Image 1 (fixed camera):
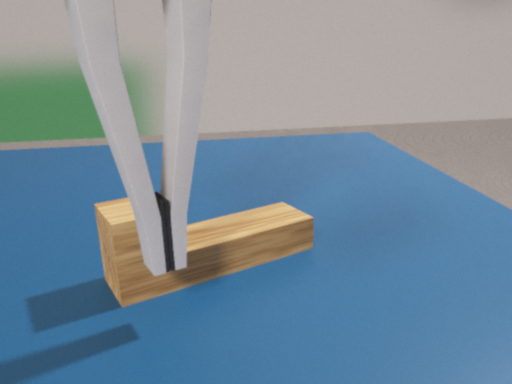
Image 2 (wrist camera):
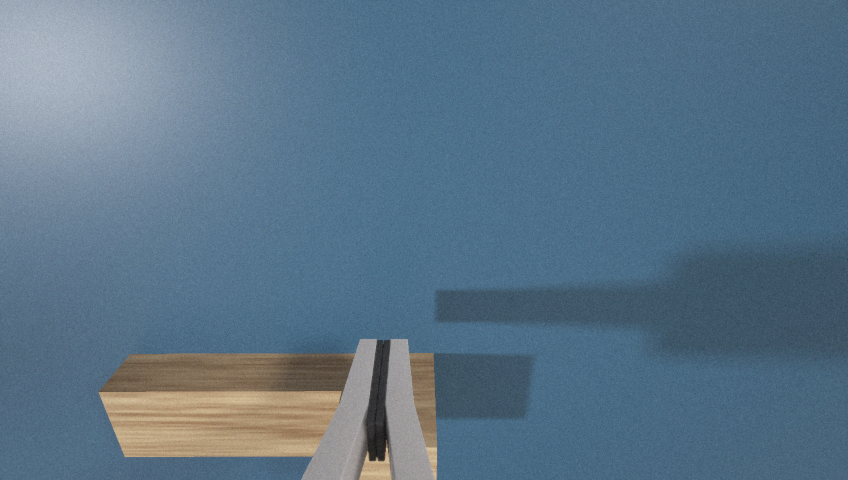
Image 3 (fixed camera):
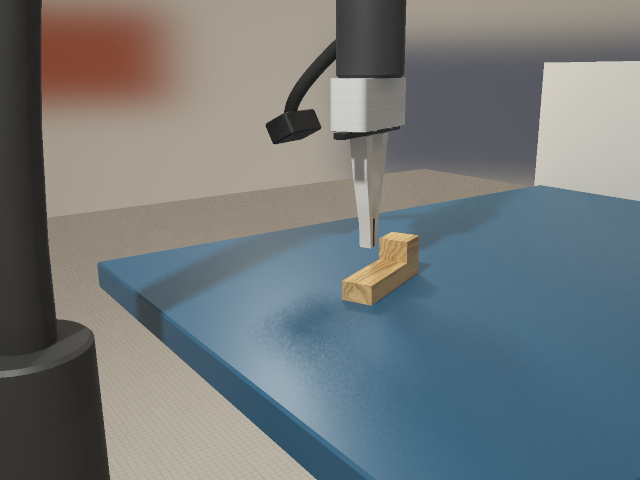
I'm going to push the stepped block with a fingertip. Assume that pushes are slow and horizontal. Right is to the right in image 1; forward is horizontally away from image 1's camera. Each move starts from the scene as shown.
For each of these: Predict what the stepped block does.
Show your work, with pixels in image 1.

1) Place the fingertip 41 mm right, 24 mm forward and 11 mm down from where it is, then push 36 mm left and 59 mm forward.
Center of mass: (196, 242)
Path: (267, 260) to (202, 213)
Looking along the push, its line passes 19 mm right of the center of mass.
Pushing on the right turns it counterclockwise.
Answer: It slides, and turns counterclockwise by about 55° (seen from above).

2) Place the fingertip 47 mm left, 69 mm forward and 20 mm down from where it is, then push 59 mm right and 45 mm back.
Center of mass: (196, 242)
Path: (106, 239) to (205, 278)
Looking along the push, its line passes 12 mm right of the center of mass.
Pushing on the right turns it counterclockwise.
Answer: It slides, and turns counterclockwise by about 30° (seen from above).

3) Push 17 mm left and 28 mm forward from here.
Center of mass: (196, 242)
Path: (165, 265) to (139, 236)
Looking along the push, its line passes 28 mm left of the center of mass.
Pushing on the left turns it clockwise.
Answer: It slides, and turns clockwise by about 15° (seen from above).
